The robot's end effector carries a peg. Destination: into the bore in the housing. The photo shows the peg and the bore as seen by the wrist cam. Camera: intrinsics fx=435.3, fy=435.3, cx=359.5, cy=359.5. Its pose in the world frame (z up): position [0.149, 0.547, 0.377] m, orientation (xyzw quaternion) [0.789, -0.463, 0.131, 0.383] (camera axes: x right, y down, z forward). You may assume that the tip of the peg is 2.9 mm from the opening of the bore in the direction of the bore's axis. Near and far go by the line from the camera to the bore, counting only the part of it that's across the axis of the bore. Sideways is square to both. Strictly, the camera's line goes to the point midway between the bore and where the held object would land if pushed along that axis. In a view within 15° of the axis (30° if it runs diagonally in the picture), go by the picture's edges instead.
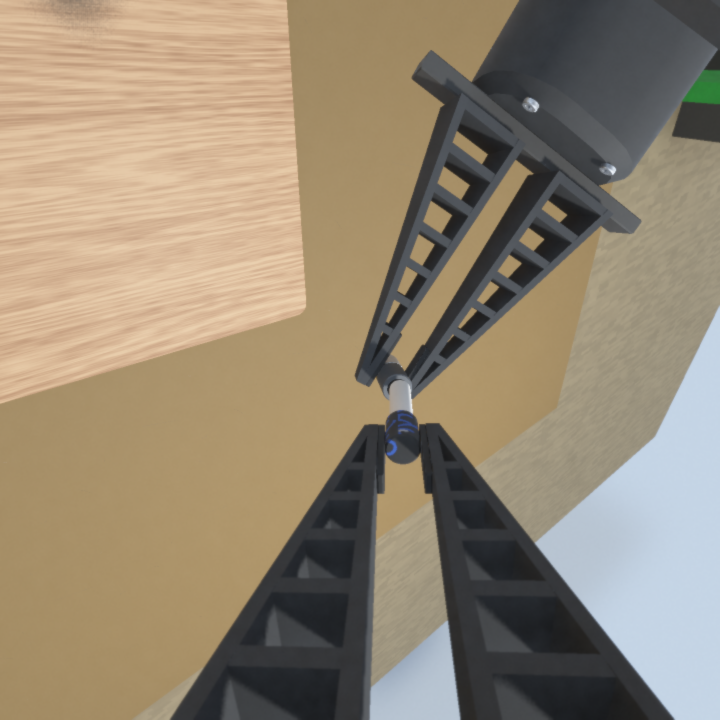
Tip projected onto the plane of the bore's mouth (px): [398, 385]
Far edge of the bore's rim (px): [401, 396]
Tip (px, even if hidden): [399, 388]
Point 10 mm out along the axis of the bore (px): [403, 399]
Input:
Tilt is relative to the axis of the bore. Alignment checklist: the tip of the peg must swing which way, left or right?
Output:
left
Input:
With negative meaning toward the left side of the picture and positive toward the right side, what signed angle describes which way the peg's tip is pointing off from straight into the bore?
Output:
+10°
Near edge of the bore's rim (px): [392, 380]
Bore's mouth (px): [397, 388]
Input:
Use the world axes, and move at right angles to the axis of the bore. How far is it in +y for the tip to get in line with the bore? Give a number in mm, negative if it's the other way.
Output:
0
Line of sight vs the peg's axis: 25 degrees
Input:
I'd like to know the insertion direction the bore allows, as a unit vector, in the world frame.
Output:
[0.07, -0.50, -0.87]
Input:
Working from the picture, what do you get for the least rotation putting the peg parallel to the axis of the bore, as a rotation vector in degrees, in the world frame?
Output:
[9, 6, -3]
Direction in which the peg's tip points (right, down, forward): [0.06, -0.36, 0.93]
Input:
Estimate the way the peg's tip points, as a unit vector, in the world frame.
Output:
[0.19, -0.62, -0.76]
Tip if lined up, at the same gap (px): [399, 391]
